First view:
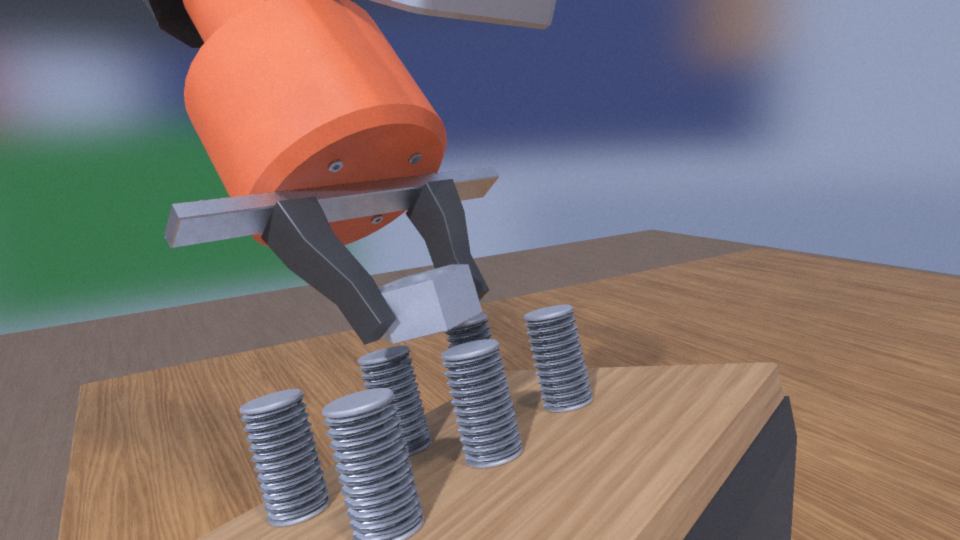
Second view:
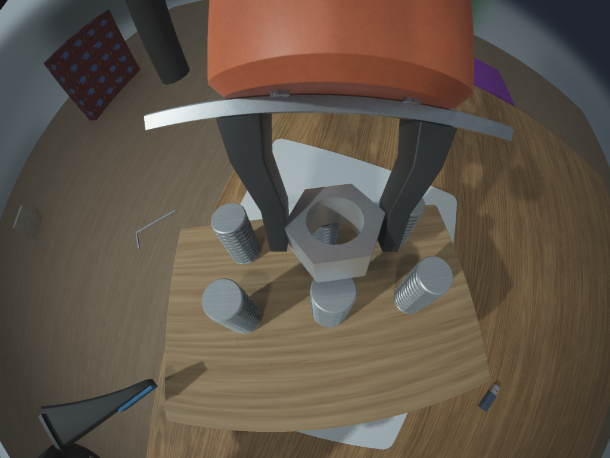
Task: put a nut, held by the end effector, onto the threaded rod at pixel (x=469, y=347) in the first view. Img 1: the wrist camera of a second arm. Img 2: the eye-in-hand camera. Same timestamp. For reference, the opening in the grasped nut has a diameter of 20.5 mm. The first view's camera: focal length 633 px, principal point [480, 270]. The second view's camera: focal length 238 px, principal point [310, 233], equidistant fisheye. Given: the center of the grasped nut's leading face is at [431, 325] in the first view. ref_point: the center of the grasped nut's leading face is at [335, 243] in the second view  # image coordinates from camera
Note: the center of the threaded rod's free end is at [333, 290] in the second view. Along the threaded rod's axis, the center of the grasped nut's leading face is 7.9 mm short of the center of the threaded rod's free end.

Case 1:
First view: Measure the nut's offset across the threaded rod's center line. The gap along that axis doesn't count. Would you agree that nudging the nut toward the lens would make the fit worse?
No
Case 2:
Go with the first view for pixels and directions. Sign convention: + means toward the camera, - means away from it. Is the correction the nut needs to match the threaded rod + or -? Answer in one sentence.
The correction is +.
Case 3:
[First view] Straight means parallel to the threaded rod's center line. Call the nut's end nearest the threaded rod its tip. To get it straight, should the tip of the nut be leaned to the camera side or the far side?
Lean it 2° to the camera side.
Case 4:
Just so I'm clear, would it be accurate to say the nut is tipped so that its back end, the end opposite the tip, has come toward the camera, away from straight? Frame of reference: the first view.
Yes
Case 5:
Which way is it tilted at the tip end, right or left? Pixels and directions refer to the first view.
right
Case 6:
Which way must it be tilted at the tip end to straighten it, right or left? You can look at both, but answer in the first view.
left
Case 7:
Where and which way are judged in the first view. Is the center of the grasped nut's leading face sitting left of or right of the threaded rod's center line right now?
left
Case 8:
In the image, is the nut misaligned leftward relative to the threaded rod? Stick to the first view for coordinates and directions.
Yes
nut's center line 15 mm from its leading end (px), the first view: [418, 283]
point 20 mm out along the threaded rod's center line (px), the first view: [455, 287]
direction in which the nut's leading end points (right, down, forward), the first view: [0.28, 0.95, 0.11]
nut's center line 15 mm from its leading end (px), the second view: [334, 222]
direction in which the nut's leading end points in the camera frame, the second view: [0.09, 0.53, 0.84]
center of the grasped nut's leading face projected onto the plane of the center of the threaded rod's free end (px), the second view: [333, 252]
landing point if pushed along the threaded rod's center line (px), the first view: [436, 347]
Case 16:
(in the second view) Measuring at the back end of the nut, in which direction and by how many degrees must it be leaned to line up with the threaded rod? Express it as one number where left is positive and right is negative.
-4°
